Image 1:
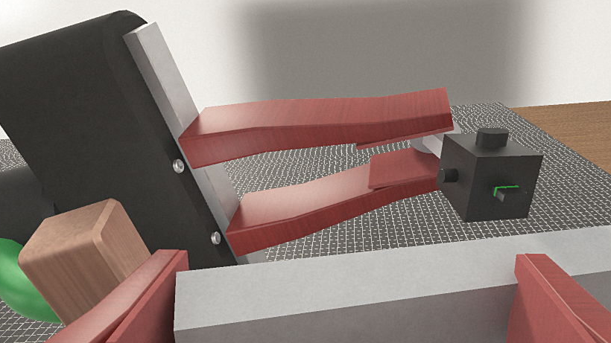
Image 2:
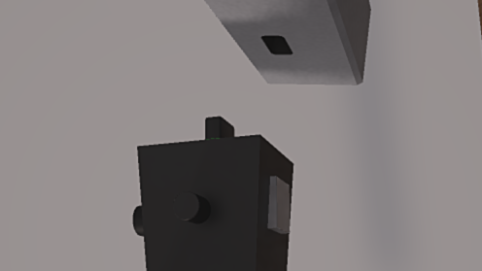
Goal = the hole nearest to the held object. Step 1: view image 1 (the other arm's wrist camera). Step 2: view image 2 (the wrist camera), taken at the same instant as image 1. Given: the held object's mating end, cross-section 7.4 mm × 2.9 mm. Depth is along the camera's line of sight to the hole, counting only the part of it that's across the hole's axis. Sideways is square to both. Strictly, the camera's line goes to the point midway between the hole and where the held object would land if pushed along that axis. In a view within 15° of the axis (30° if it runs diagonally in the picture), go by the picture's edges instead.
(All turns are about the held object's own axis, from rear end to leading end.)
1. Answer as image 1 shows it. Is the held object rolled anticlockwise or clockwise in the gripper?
clockwise
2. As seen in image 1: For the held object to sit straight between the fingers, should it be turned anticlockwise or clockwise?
anticlockwise
